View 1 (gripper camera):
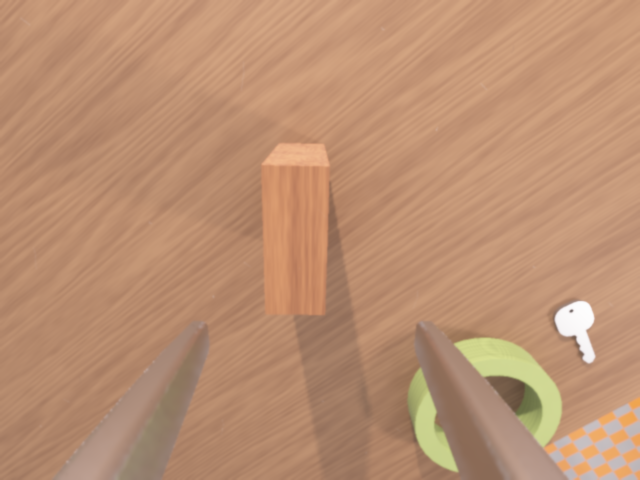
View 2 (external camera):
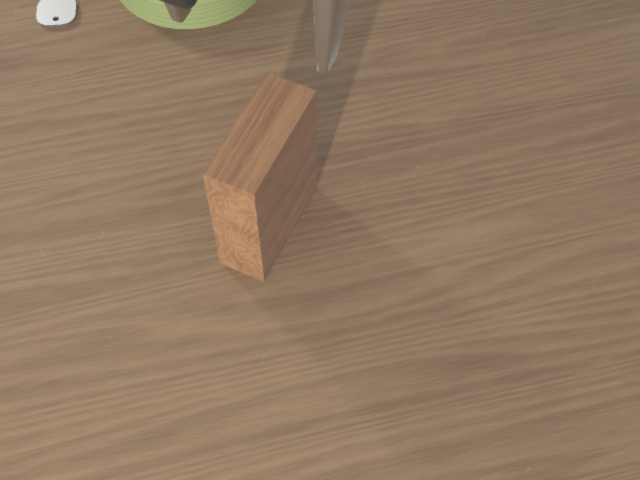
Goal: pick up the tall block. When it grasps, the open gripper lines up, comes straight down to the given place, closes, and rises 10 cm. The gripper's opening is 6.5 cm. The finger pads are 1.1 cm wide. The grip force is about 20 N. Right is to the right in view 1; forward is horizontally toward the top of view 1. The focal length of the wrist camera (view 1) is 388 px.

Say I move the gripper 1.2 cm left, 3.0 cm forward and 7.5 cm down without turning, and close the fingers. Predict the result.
It's held firmly, and lifts cleanly.

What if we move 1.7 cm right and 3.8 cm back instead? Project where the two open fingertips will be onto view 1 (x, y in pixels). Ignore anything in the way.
(267, 429) and (453, 428)

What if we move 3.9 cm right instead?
(334, 334) and (538, 333)

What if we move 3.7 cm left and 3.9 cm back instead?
(111, 433) and (300, 432)
